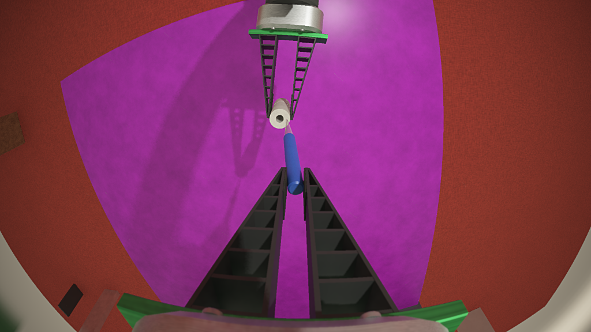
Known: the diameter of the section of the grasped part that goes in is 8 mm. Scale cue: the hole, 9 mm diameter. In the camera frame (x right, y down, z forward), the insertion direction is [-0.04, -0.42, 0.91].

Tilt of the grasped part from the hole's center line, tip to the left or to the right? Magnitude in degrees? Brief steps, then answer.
Tip at (286, 119)
50 mm back along its center line: (289, 139)
If it were straight, that would be at (286, 134)
The difference has a component of 3.3 px to the right
At about 1.23 px/mm, that's 3.3 / 1.23 = 2.7 mm
Its rear end leans asin(2.7 / 50) = 3° that way, so its tip points to the left
=> left, 3°

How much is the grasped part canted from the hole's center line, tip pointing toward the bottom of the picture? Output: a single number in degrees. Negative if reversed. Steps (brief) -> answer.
Tip at (286, 119)
50 mm back along its center line: (289, 139)
If it were straight, that would be at (286, 134)
The difference has a component of 5.2 px toward the bottom of the picture
At about 1.16 px/mm, that's 5.2 / 1.16 = 4.5 mm
Its rear end leans asin(4.5 / 50) = 5° that way, so its tip points toward the top of the picture
=> -5

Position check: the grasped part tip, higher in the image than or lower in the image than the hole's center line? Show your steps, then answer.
Tip at (286, 119), hole at (279, 118)
Gap along the axis ≈ 27.8 mm
Pushed straight in, it lands at (287, 113)
Its miss has a component of 5.0 px toward the top of the picture
Scale that way ≈ 0.87 px/mm
Offset = 5.0 / 0.87 = 5.7 mm
=> higher
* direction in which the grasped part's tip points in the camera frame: [-0.09, -0.50, 0.86]
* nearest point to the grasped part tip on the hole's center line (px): (278, 125)
